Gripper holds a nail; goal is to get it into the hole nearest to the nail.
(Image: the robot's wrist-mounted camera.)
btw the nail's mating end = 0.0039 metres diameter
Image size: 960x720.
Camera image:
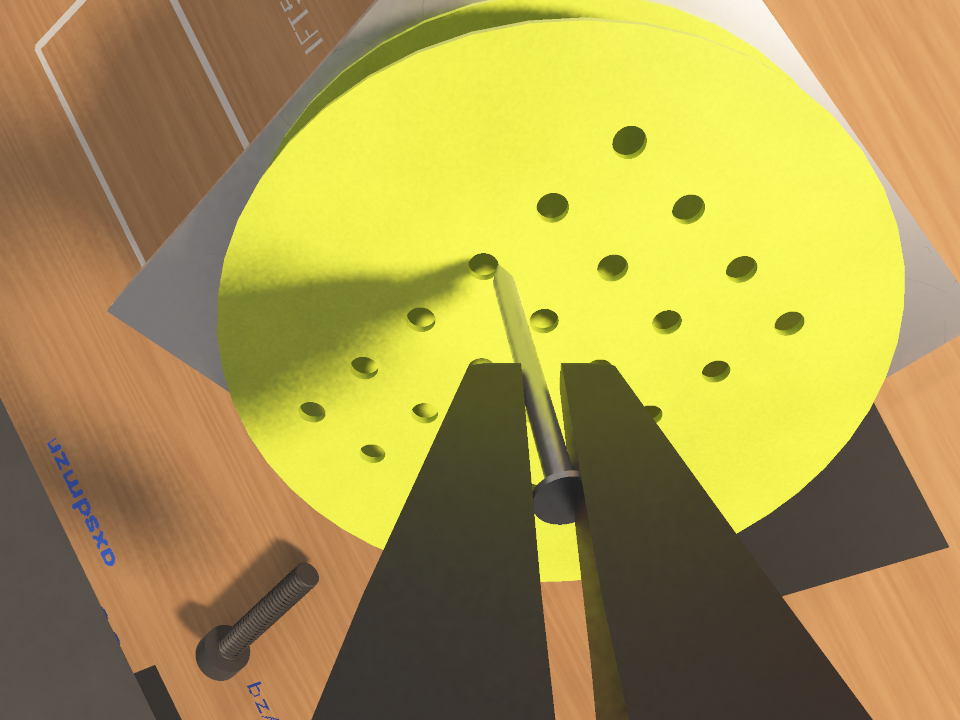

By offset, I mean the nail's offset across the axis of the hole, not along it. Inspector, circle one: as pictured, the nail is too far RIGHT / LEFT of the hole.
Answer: Right
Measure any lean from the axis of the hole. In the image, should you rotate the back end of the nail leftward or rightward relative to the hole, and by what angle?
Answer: Leftward, 7°
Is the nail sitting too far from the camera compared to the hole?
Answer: No
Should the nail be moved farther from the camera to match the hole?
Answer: Yes
